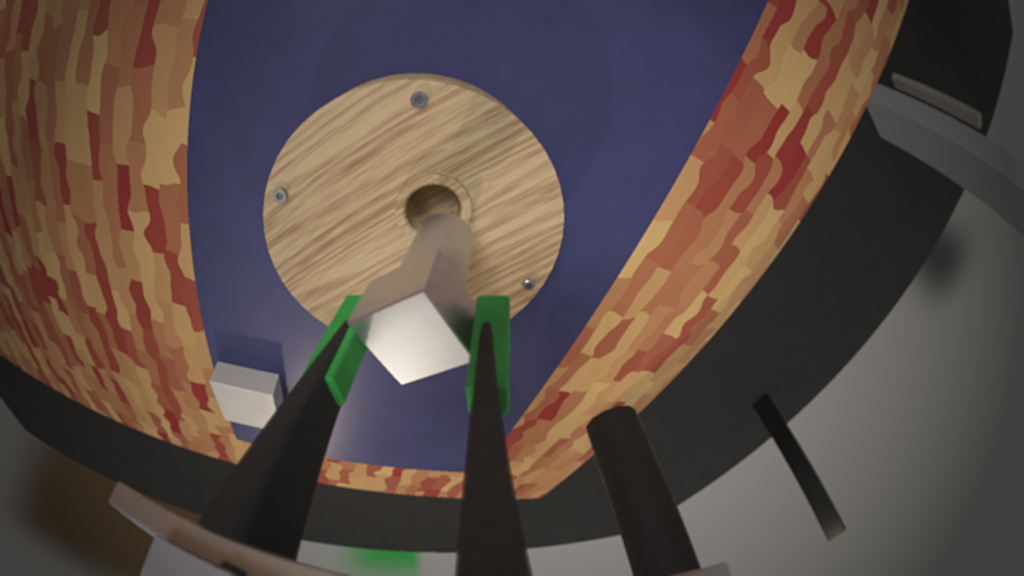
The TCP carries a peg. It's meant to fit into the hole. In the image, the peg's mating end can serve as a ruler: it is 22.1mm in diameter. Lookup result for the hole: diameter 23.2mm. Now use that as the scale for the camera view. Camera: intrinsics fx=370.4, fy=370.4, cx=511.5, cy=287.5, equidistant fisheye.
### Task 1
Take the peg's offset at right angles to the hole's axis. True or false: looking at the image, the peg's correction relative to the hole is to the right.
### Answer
False
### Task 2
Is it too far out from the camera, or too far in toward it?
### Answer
Too far out from the camera, 6.2 mm.
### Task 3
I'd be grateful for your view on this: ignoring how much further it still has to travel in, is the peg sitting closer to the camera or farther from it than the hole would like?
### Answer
farther
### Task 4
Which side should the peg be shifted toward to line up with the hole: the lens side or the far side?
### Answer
the lens side
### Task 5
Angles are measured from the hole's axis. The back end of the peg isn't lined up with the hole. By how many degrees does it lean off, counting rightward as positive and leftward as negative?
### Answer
-11°
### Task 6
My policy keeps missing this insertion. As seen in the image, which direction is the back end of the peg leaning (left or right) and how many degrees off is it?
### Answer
Left, 11 degrees
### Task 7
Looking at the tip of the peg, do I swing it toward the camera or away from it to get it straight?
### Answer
Toward
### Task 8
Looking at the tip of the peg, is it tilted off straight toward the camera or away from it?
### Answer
Away
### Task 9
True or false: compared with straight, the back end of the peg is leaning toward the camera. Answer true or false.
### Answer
true
